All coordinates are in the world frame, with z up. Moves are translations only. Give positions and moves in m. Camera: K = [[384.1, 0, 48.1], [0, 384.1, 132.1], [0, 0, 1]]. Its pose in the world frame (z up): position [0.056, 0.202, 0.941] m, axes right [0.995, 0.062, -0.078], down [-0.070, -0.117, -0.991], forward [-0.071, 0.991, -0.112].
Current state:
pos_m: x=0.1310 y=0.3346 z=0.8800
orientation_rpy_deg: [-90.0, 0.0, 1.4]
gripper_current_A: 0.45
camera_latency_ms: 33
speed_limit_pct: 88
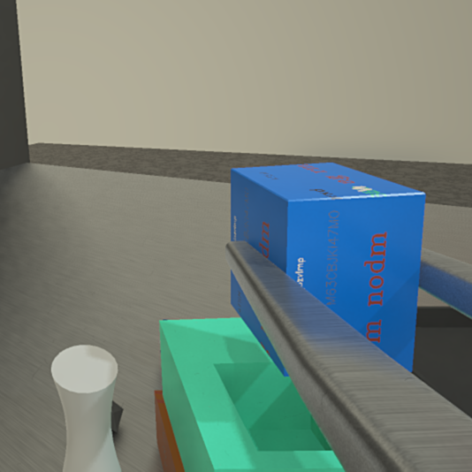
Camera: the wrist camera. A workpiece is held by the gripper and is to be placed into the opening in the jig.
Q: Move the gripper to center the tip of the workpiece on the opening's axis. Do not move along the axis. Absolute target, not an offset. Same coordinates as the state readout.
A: x=0.1240 y=0.3348 z=0.8800
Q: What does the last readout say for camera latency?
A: 33 ms
